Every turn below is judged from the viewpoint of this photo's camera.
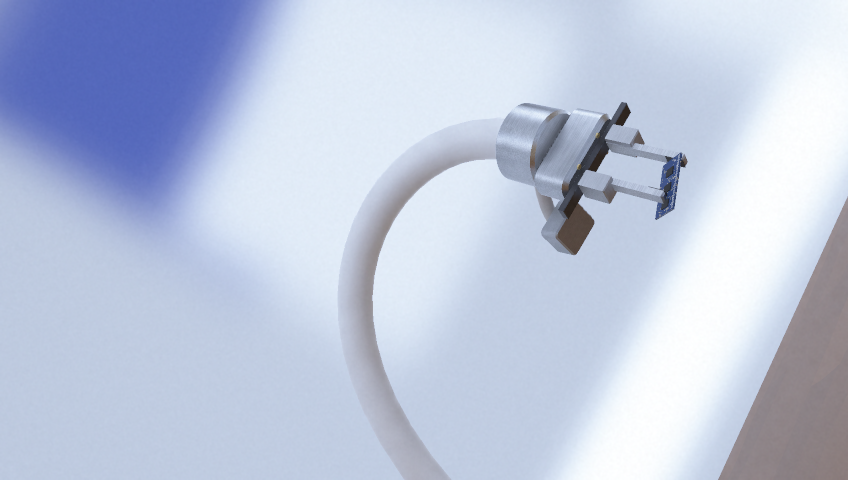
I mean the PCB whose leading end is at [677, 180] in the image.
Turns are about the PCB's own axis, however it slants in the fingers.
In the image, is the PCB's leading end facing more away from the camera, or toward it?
toward

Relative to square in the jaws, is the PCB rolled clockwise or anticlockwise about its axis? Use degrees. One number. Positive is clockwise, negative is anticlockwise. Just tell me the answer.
-20
